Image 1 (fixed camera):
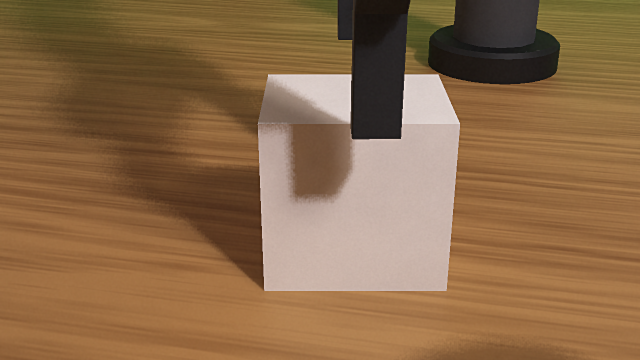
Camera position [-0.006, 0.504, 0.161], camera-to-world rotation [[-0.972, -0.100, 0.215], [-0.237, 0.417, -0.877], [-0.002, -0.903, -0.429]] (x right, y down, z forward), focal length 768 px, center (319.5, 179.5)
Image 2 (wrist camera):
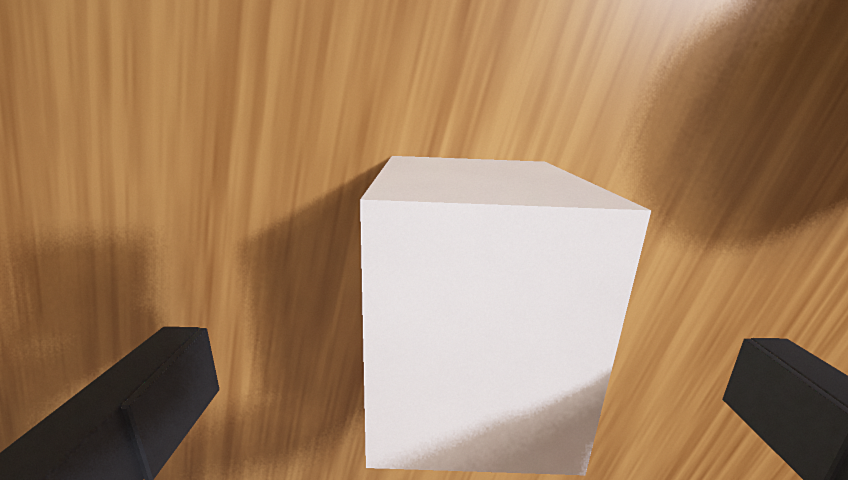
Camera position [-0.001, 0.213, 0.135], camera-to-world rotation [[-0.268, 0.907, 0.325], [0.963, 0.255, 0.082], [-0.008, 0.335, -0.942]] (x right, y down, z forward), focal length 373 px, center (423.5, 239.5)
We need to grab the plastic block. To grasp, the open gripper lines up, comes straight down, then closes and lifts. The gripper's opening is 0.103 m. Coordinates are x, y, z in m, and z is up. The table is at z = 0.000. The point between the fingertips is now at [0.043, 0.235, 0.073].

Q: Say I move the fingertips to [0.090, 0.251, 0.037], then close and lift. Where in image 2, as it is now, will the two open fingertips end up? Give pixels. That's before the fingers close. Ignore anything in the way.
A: [310, 414] and [617, 420]

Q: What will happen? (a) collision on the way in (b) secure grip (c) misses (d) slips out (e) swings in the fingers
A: c

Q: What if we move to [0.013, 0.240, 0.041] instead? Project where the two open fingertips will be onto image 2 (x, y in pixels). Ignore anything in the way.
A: [311, 190] and [716, 198]

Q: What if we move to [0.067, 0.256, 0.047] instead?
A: [330, 386] and [685, 393]

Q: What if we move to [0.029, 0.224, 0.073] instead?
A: [163, 282] and [722, 293]
